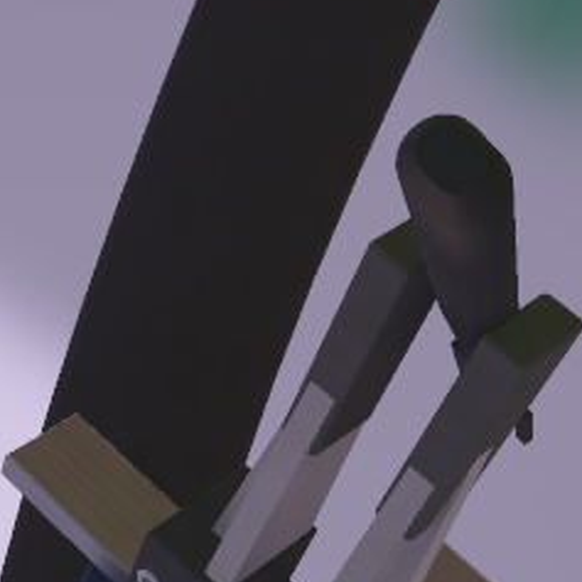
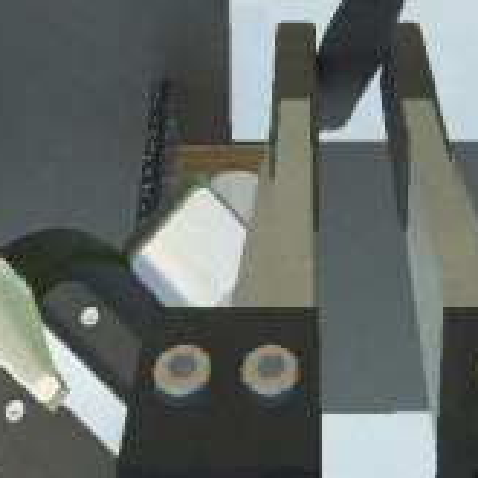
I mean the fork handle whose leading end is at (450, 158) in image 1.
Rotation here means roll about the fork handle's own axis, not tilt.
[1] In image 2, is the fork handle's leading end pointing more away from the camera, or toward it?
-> Away
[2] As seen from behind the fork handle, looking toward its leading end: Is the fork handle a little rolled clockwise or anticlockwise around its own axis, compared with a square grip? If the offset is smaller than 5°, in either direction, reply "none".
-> Anticlockwise
